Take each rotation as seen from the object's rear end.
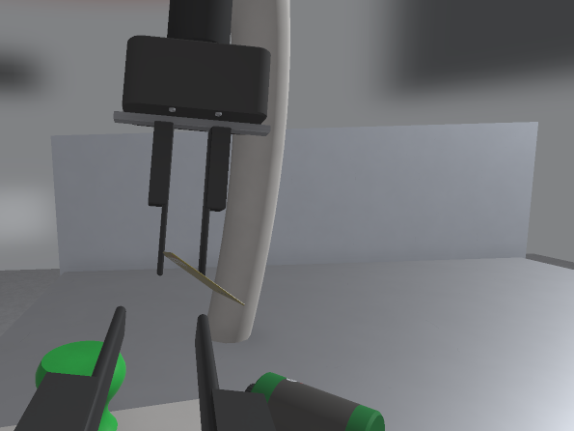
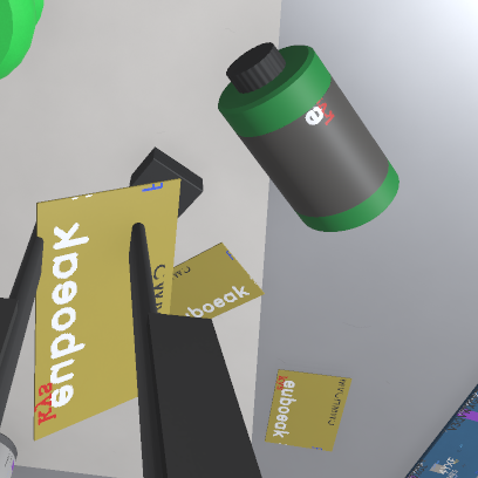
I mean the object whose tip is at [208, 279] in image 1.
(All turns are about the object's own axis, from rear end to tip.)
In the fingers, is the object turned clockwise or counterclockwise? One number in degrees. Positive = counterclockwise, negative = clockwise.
31

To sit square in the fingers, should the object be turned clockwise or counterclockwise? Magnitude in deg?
Clockwise, 31°
